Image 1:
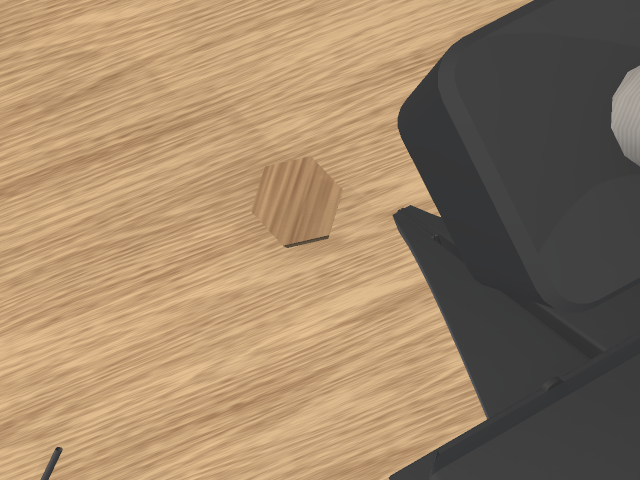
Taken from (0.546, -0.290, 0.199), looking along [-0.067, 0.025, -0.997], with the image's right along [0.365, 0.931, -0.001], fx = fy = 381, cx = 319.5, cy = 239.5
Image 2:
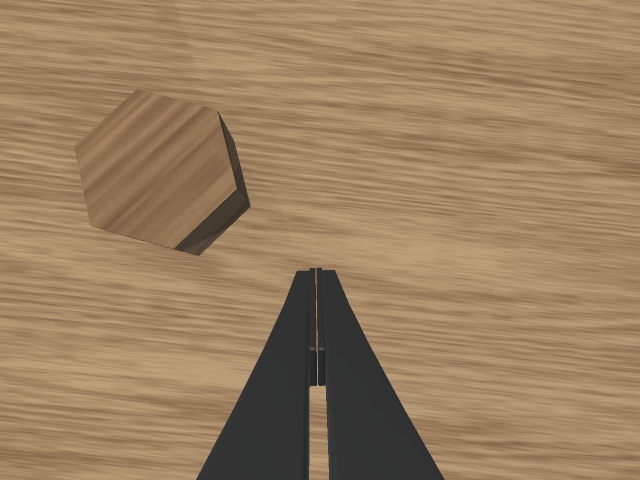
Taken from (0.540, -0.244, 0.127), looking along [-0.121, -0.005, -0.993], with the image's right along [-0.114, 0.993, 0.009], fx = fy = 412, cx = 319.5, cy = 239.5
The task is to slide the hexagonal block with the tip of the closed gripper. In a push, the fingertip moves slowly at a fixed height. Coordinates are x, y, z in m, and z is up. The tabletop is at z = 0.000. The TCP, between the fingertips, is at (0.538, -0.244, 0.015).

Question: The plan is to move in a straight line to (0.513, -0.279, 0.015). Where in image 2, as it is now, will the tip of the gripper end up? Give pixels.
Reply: (203, 176)

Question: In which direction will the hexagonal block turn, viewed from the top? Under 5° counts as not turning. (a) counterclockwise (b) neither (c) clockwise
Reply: a
